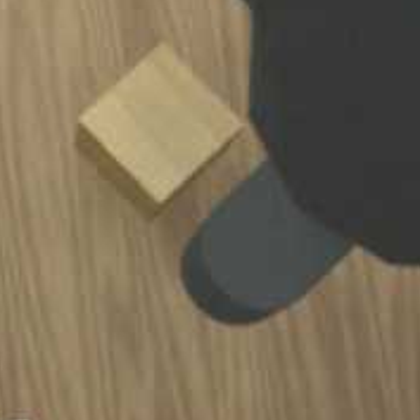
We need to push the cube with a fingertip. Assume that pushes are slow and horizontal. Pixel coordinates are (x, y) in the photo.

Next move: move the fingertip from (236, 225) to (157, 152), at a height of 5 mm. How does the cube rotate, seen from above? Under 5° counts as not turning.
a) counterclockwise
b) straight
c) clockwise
b
